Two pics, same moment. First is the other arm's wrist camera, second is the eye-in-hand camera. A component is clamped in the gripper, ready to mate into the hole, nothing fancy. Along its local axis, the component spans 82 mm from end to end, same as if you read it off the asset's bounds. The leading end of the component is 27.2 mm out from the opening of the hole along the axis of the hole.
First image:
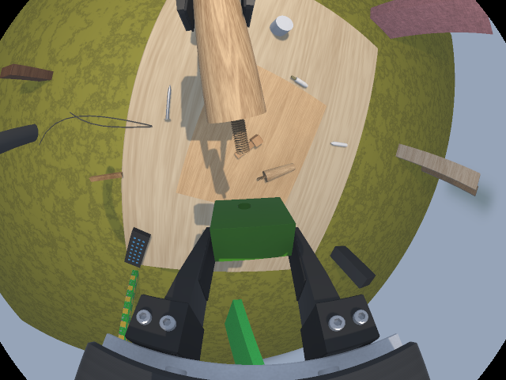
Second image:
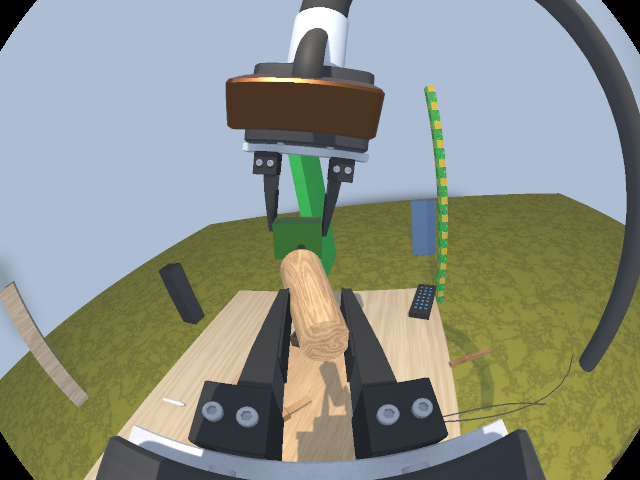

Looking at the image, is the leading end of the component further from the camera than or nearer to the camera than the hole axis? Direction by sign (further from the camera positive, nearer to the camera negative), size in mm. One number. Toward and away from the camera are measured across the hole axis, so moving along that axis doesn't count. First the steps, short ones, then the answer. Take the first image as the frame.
The first image: leading end at x=243, y=152, hole at x=244, y=206
The second image: leading end at x=298, y=261, hole at x=301, y=248
Let g be the gap along the axis, d the offset away from the first image's camera, and s the offset to the right in the first image
s ≈ 0.2 mm
In the first image it looks 22.8 mm out along the axis: 0.9 g + 0.44 d = 22.8
In the second image it looks 8.0 mm out along the axis: 0.41 g + 0.91 d + 0.08 s = 8.0
Solving: g = 27.0 mm, d = -3.4 mm
Answer: -3.4
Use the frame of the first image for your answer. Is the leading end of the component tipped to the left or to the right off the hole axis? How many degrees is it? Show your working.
Leading end at x=243, y=152
50 mm back along its center line: x=222, y=34
If it were straight, that would be at x=241, y=40
The difference has a component of 18.7 px to the left
At about 2.52 px/mm, that's 18.7 / 2.52 = 7.4 mm
Its back end leans asin(7.4 / 50) = 9° that way, so its leading end points to the right
Answer: Right, 9 degrees
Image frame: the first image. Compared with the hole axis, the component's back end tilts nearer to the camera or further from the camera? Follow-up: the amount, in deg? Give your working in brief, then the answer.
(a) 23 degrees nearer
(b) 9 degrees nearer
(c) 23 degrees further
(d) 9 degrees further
If it were straight, the component would be seen about 80° from end-on
It's seen about 71° from end-on
Its back end leans 80 - 71 = 9° nearer to the camera, so its leading end points further from the camera
Answer: b
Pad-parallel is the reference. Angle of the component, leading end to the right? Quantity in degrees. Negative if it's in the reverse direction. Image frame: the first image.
9
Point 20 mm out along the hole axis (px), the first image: x=243, y=166
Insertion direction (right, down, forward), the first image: [0.01, 0.93, 0.37]
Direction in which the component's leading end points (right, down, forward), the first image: [0.15, 0.83, 0.53]
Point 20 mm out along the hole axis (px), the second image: x=299, y=261
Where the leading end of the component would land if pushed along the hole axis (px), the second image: x=300, y=244
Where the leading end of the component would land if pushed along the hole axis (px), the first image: x=244, y=209
